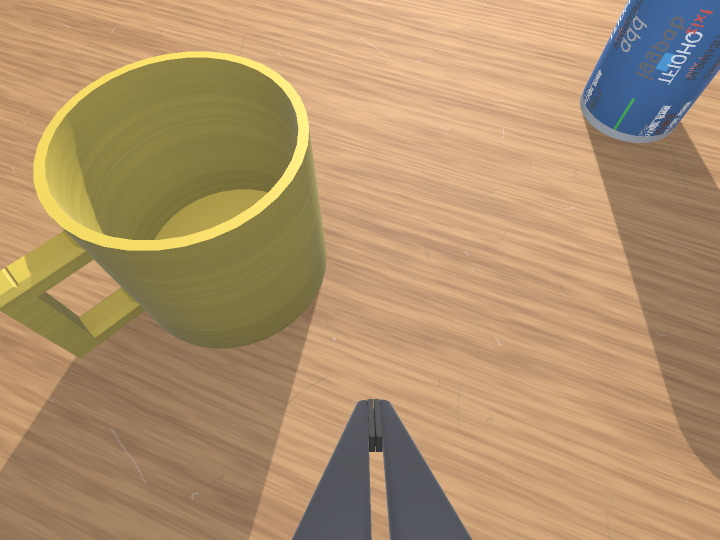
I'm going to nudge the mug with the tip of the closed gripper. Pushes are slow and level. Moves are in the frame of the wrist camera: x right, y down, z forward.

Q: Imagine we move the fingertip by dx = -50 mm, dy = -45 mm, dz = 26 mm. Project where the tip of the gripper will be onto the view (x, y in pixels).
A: (240, 270)

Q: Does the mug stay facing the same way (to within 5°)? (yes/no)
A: yes
